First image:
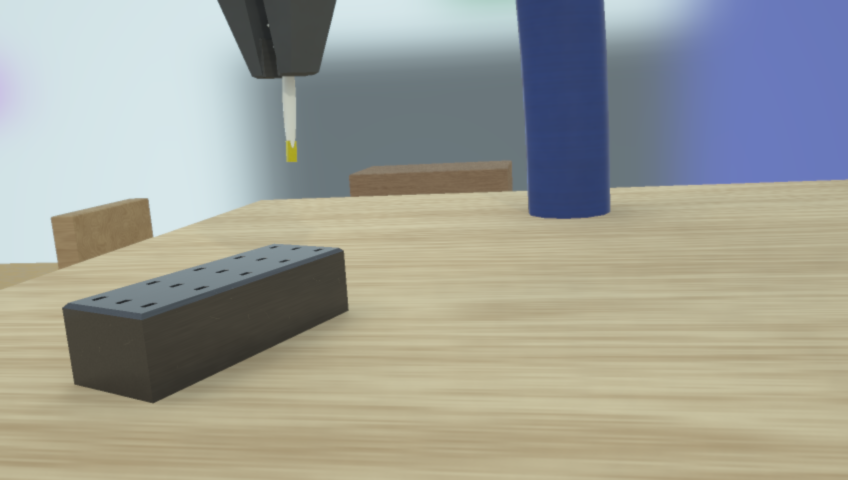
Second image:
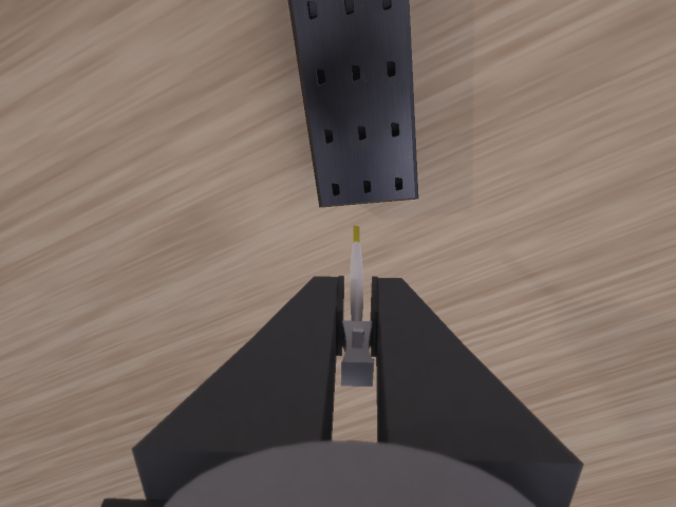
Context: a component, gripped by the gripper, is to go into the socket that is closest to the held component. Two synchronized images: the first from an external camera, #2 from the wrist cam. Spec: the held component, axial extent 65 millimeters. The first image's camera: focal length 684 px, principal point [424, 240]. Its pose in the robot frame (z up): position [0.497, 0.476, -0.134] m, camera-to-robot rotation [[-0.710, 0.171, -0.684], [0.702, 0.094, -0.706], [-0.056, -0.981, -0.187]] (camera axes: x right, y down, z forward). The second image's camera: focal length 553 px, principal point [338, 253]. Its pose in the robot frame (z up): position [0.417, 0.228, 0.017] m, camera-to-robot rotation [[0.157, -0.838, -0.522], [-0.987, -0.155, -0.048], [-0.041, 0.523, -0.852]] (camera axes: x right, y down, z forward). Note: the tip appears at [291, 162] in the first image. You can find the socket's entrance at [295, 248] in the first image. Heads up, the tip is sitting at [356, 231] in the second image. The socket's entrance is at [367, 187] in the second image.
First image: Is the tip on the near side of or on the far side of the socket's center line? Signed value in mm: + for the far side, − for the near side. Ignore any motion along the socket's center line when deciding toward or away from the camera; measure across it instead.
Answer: -4.0

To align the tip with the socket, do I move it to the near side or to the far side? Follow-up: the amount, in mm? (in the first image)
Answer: Far side, 4.0 mm

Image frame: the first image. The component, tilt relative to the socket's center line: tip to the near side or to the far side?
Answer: Near side

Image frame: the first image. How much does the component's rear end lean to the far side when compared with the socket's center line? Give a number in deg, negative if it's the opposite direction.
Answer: +4

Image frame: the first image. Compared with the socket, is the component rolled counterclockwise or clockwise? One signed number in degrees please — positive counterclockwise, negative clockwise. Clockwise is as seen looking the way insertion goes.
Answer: -8

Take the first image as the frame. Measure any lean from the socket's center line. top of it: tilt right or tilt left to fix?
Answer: left
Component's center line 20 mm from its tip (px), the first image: [289, 116]
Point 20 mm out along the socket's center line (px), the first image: [291, 205]
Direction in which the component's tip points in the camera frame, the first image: [0.02, 0.99, 0.10]
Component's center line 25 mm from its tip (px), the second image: [356, 276]
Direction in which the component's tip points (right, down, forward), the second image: [0.02, -0.60, 0.80]
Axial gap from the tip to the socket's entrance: 40.3 mm
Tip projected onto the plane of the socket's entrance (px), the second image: [357, 183]
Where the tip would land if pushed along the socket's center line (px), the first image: [299, 249]

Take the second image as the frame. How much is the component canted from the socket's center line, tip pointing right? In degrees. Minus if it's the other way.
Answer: -1

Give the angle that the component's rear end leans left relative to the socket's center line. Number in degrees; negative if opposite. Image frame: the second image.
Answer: -1

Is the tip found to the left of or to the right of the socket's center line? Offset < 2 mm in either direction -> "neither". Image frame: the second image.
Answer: Left
